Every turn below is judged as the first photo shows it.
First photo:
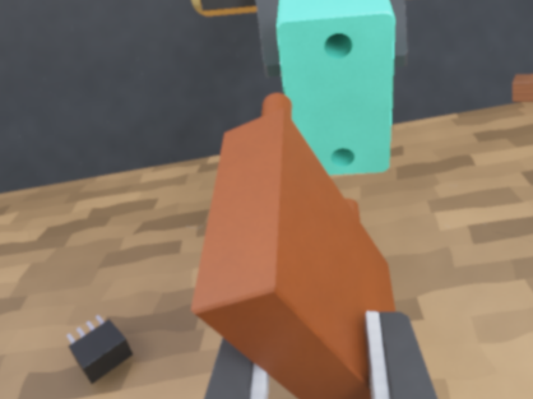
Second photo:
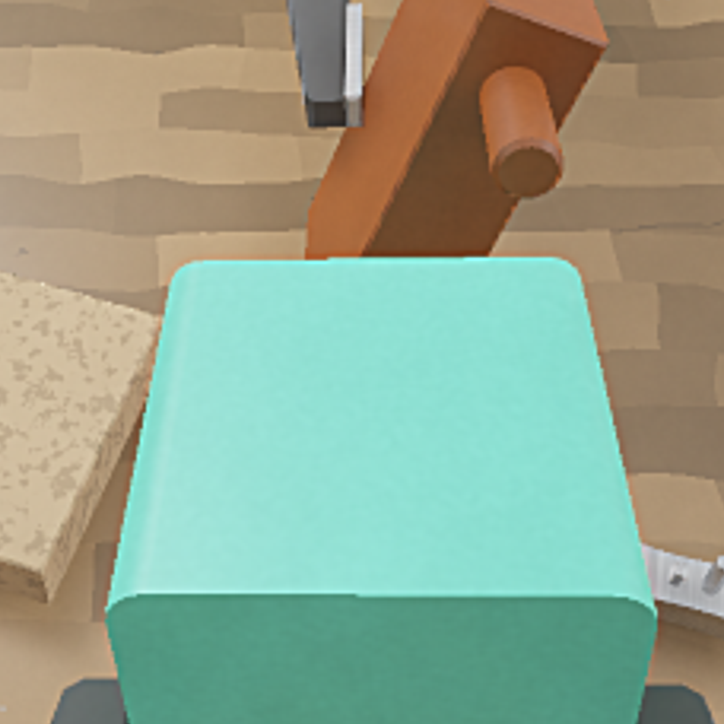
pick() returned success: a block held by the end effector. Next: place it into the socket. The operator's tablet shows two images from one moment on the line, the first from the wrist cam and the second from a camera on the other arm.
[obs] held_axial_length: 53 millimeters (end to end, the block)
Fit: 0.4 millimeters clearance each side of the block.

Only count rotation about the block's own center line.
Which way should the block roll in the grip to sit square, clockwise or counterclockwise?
clockwise
